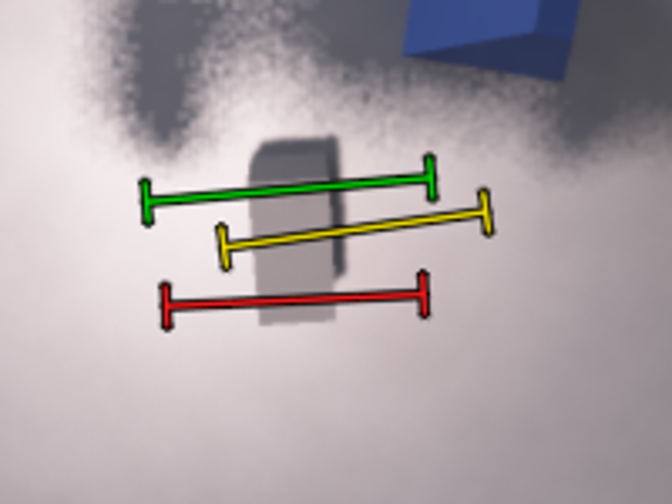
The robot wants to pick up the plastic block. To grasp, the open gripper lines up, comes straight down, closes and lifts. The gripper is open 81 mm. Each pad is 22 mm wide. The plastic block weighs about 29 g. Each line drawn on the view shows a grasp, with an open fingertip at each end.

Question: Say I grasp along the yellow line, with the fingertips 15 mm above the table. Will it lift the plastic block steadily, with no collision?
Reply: Yes.
